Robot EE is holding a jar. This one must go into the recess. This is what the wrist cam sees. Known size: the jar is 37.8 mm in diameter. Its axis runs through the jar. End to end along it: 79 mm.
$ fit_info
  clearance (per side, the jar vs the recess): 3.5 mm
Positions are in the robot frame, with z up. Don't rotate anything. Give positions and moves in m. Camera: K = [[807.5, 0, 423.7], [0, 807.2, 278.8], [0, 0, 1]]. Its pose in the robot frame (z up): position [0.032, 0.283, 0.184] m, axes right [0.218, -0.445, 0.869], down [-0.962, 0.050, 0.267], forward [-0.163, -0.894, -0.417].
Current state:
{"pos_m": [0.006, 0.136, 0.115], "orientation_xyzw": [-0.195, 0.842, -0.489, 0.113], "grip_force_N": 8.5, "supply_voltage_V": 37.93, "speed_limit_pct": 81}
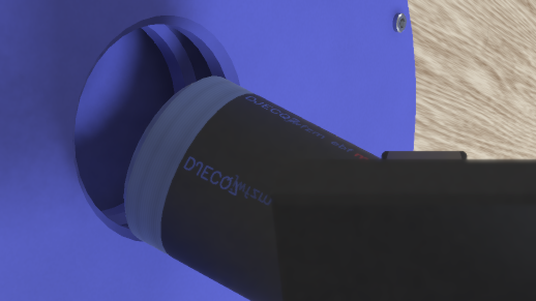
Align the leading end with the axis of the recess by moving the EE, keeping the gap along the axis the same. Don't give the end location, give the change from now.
[0.004, -0.004, 0.000]
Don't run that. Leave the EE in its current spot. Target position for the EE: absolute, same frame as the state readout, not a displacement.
[0.006, 0.136, 0.115]
